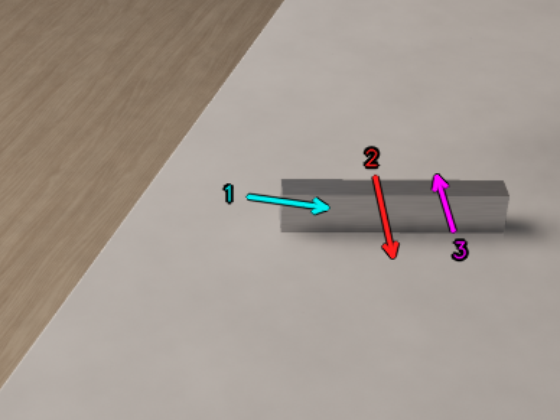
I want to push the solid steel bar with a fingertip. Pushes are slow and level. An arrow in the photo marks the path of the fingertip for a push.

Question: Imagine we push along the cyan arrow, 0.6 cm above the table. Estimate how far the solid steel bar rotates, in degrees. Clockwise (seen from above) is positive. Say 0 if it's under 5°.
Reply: 0
